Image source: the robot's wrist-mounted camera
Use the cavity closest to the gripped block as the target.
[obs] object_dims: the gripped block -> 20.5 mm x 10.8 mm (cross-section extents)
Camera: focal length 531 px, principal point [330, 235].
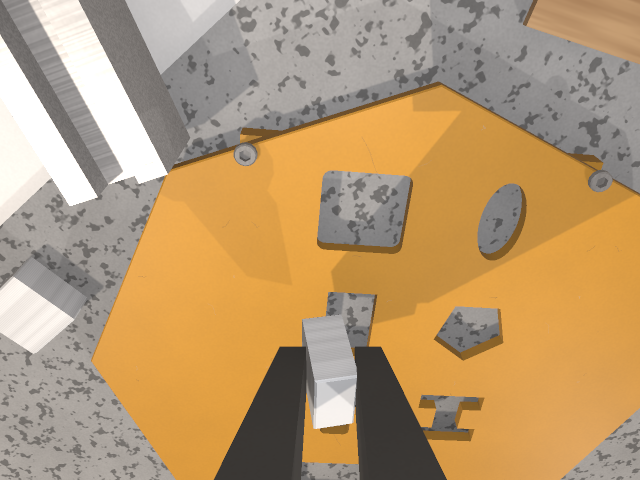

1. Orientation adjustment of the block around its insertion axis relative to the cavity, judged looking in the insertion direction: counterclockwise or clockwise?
clockwise
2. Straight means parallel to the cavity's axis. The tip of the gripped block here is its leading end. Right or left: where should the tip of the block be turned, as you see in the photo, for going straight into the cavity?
right
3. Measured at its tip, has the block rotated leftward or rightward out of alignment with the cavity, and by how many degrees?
Leftward, 9°
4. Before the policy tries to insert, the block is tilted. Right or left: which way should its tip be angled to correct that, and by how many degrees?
Right, 9 degrees
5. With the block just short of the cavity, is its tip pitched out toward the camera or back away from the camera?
Out toward the camera
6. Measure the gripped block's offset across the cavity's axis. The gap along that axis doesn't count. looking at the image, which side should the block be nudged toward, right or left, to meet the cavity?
right
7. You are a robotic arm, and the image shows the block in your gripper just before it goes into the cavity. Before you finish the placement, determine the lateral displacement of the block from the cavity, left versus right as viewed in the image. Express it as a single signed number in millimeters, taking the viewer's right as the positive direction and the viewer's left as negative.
-8.4 mm
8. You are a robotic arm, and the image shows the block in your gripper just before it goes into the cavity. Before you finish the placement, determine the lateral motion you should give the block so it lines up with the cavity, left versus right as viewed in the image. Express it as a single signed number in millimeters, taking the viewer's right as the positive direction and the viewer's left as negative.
+8.4 mm
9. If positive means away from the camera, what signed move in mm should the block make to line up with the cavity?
+5.6 mm
